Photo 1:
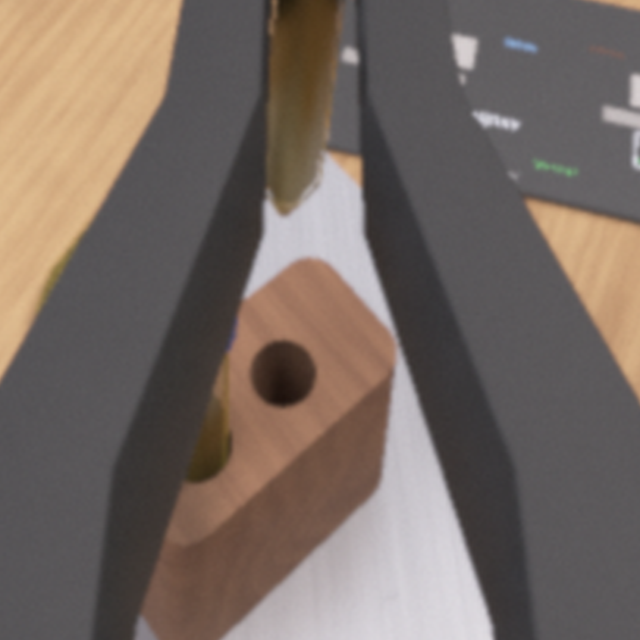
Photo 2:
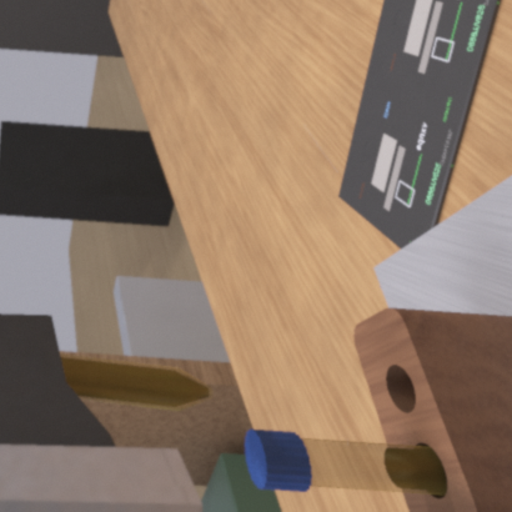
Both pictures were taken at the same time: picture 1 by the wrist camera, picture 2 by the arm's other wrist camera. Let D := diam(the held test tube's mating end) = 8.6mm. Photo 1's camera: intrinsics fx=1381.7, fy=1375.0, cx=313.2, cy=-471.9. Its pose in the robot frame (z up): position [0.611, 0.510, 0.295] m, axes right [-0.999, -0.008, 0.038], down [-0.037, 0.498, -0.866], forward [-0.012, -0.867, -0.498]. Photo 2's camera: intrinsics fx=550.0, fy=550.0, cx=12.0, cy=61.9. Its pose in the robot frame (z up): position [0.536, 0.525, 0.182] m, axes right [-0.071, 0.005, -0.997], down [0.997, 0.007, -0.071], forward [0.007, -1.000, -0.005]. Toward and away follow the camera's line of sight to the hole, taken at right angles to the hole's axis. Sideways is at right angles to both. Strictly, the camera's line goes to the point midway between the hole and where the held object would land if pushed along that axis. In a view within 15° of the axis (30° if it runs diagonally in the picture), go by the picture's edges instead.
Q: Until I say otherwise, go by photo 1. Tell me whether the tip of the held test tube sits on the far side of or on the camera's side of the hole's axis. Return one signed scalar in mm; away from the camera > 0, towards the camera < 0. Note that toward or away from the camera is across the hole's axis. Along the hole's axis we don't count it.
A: -5
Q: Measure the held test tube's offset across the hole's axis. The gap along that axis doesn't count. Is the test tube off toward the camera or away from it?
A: toward
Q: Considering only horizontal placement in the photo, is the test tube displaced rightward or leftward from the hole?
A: It's displaced leftward.
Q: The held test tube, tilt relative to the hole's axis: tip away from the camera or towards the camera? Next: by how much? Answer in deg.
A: Towards, 1°
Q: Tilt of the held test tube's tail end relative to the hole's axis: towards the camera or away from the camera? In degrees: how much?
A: Away, 1°
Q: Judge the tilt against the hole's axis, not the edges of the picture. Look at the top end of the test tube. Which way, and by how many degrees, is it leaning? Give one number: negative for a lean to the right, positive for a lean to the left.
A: -2°
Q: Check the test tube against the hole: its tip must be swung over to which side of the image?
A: Right
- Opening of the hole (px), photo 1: (283, 373)
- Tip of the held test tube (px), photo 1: (284, 209)
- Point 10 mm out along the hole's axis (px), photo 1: (284, 334)
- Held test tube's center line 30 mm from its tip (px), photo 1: (301, 50)
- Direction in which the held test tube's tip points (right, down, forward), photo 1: [-0.08, 0.87, 0.49]
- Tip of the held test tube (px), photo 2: (211, 392)
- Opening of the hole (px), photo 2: (400, 388)
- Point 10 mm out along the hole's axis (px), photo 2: (358, 385)
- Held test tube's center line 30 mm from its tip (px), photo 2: (80, 377)
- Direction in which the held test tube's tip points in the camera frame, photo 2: [0.99, 0.11, 0.00]
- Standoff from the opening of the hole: 47 mm
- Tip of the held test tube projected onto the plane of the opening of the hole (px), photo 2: (416, 406)
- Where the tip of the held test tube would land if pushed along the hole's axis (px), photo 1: (275, 410)
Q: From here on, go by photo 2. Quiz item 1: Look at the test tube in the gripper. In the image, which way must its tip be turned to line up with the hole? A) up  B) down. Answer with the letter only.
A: A
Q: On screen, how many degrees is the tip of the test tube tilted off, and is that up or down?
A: 2°, down
